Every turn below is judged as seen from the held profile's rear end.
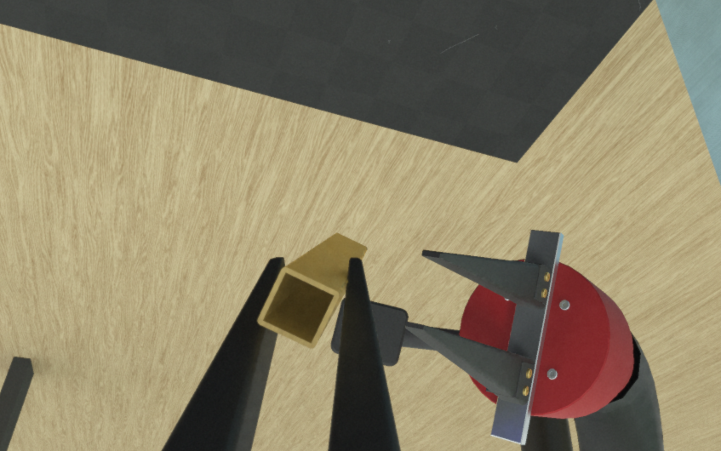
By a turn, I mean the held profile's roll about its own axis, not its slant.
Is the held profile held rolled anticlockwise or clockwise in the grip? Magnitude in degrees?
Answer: clockwise, 25°

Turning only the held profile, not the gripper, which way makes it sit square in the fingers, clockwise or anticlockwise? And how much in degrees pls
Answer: anticlockwise, 25°
